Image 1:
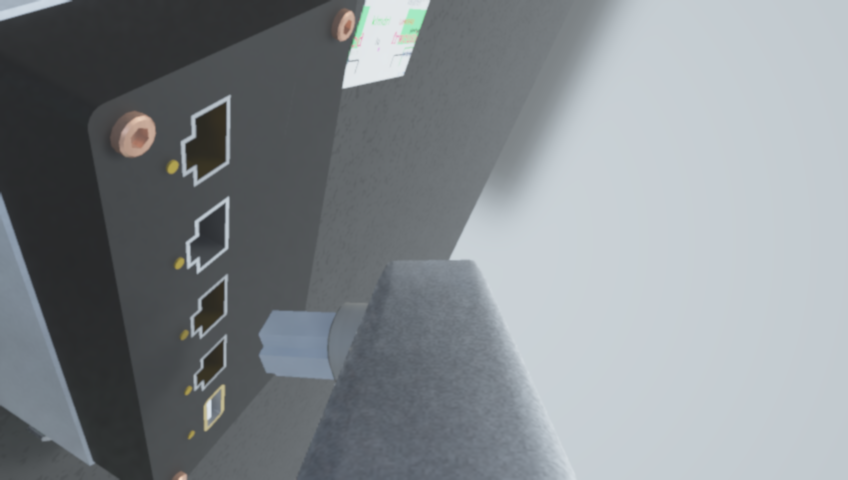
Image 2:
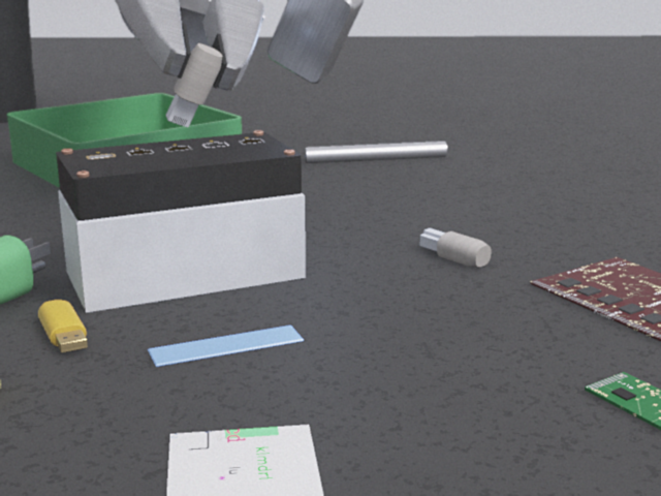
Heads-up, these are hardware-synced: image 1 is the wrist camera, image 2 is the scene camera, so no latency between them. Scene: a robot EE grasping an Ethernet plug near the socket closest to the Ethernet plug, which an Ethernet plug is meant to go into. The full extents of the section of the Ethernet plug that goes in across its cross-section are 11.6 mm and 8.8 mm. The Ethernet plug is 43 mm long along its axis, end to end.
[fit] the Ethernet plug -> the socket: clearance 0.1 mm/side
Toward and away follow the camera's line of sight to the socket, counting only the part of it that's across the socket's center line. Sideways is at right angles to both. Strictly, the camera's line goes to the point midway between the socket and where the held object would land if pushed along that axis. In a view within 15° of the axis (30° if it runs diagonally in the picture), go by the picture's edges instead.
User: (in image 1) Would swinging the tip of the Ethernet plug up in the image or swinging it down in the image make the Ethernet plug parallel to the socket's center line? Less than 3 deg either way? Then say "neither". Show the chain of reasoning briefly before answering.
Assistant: Tip at [273, 343]
10 mm back along its center line: [319, 345]
If it were straight, that would be at [315, 368]
The difference has a component of 21.4 px up in the image
At about 5.27 px/mm, that's 21.4 / 5.27 = 4.1 mm
Its back end leans asin(4.1 / 10) = 24° that way, so its tip points down in the image
Answer: up

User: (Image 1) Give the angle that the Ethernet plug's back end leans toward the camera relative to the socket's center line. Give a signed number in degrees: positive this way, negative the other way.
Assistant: 14

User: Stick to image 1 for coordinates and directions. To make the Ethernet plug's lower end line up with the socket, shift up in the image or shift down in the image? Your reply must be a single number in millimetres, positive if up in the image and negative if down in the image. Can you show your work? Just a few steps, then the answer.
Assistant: Tip at [273, 343], socket at [213, 307]
Gap along the axis ≈ 14.9 mm
Pushed straight in, it lands at [213, 307]
Its miss has a component of 0.3 px down in the image
Scale that way ≈ 5.11 px/mm
Offset = 0.3 / 5.11 = 0.1 mm
Answer: 0.1
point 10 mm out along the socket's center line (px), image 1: [253, 331]
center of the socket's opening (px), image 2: [178, 148]
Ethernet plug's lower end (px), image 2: [176, 121]
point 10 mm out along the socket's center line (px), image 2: [177, 130]
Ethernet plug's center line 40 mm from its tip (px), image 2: [207, 55]
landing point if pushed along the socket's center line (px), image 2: [178, 148]

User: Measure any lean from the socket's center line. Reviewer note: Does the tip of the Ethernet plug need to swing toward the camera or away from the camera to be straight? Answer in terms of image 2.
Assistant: The tip needs to swing 9° toward the camera.
